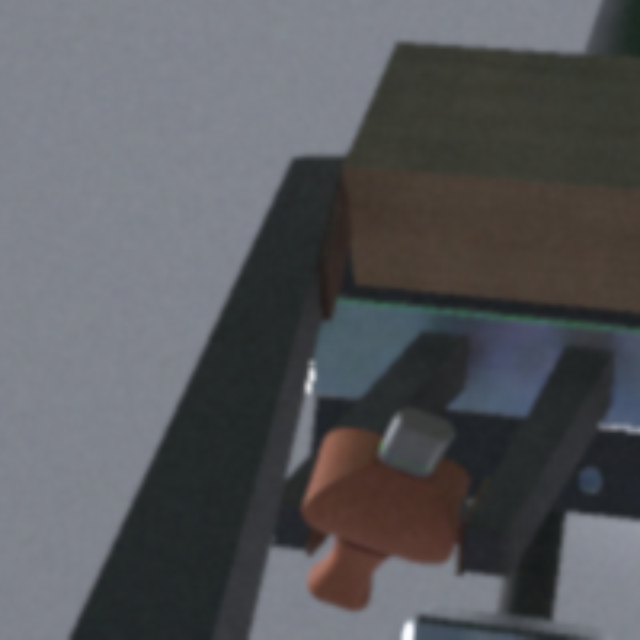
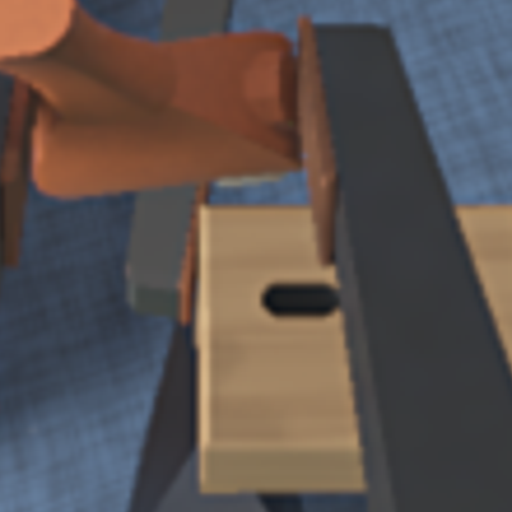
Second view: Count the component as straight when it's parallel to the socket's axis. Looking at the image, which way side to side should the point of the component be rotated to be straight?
Left
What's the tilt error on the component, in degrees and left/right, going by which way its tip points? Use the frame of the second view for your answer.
19° right
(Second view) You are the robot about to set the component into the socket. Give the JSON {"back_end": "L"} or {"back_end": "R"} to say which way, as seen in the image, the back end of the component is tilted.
{"back_end": "L"}
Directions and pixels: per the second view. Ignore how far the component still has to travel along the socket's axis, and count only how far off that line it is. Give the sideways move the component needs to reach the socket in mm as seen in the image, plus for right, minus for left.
+5.6 mm
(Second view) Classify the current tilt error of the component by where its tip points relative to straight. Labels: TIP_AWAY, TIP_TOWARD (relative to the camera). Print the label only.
TIP_AWAY
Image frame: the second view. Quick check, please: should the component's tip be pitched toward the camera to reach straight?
Yes
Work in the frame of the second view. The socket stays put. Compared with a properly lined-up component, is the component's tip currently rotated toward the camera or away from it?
The tip is rotated 14° away from the camera.
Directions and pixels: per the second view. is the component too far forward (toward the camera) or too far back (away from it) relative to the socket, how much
too far back, 0.7 mm
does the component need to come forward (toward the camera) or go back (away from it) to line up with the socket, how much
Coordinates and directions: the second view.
forward, 0.7 mm
